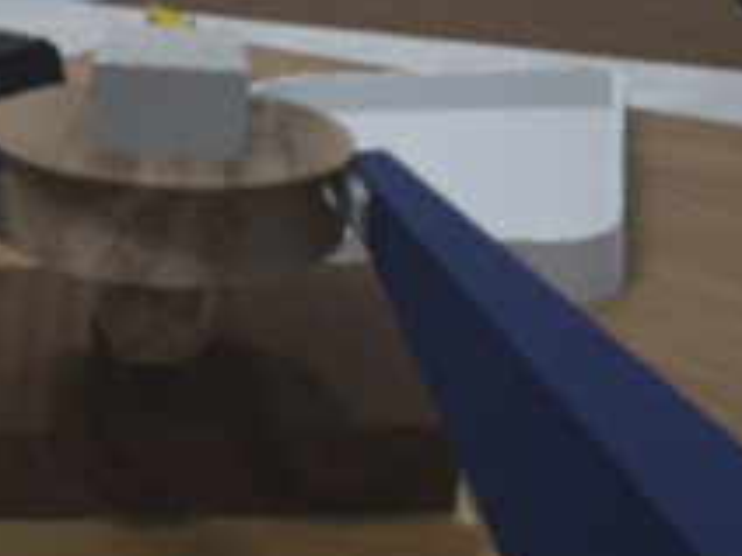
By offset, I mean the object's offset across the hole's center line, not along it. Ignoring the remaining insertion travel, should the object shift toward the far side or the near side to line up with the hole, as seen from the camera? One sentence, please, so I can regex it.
It should shift toward the far side.

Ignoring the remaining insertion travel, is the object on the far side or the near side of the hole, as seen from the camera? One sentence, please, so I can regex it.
It is on the near side.

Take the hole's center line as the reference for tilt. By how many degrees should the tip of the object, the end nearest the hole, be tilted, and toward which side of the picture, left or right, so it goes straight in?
3° to the right
